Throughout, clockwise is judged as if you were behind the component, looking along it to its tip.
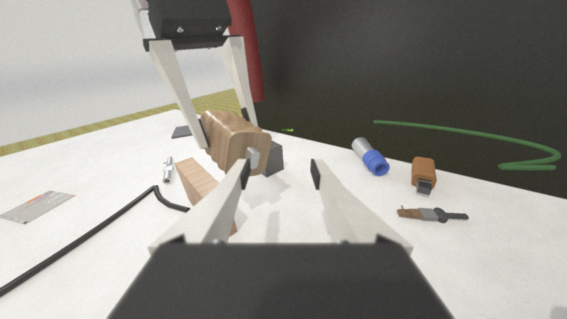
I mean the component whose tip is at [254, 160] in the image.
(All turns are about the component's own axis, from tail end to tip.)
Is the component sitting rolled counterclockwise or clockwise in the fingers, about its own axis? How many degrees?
17.4° counterclockwise
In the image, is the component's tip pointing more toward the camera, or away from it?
Toward
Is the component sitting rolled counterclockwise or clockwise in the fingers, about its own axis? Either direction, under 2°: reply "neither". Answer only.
Counterclockwise
